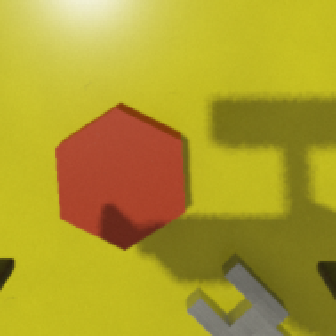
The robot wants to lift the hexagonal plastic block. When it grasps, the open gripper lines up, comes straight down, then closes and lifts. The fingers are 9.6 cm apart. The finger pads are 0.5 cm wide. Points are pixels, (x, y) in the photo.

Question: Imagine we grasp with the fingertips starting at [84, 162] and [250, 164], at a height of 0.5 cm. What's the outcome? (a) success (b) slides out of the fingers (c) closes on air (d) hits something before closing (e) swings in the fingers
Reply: d
